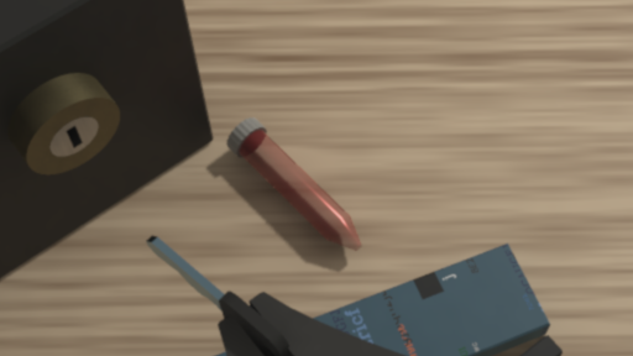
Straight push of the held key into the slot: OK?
No. Swing the held key's rear end 11° left, pivoting on its tip. Move the held key 0.8 mm right. Then slide it straight in.
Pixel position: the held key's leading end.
[149, 240]
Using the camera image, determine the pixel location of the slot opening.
[74, 136]
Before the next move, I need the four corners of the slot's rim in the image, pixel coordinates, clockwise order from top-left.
[65, 130], [75, 125], [82, 142], [73, 148]
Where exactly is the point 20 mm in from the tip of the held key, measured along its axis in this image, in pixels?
[203, 286]
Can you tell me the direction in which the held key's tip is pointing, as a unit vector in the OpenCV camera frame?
[-0.75, -0.57, 0.34]
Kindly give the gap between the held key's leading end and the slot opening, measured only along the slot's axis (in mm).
39.3 mm
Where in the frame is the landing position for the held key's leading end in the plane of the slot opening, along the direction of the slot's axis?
[72, 138]
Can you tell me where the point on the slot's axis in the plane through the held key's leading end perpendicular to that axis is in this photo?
[152, 238]
